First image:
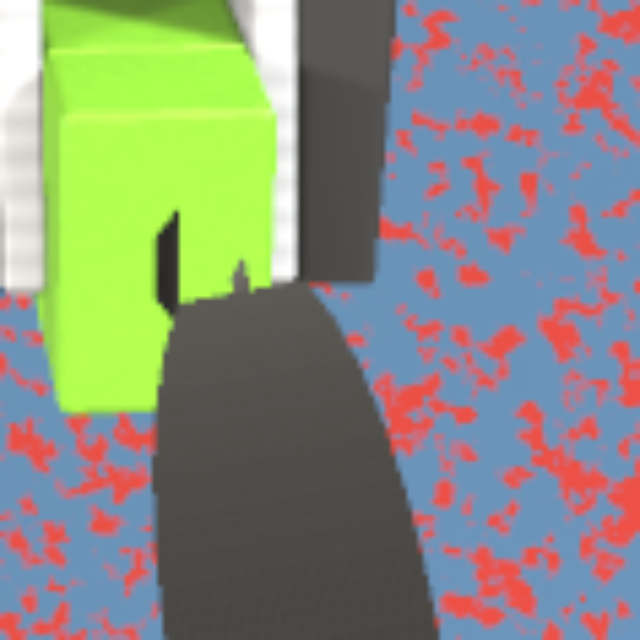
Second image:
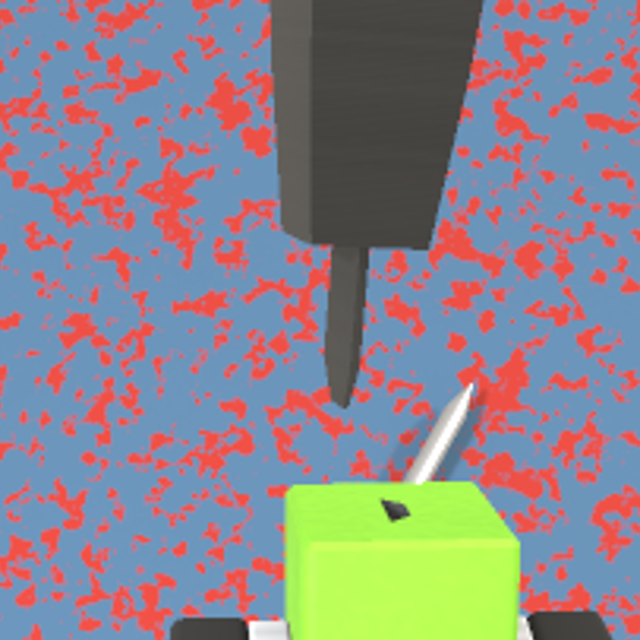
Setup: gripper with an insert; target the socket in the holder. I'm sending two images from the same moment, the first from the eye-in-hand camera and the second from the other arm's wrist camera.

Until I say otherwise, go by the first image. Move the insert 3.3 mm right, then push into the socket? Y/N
No. That move goes the wrong way. Swing the insert's rear end 3° right and 3° away from the camera, pivoting on its leading end. Roll it 11° clockwise, as seen from its rear end. Move the insert 3.3 mm left. Then slide it straight in.
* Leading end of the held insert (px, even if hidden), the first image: (241, 291)
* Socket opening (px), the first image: (166, 267)
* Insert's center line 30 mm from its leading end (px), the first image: (281, 528)
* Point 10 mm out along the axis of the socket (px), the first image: (189, 340)
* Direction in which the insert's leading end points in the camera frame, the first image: [-0.02, -0.53, 0.85]
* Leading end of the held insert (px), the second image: (340, 404)
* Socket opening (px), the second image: (396, 509)
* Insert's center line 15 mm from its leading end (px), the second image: (364, 113)
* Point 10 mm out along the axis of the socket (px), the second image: (398, 325)
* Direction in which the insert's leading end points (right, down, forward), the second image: [-0.06, 0.94, 0.34]
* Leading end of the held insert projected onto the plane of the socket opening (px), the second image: (340, 514)
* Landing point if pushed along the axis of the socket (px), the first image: (226, 248)
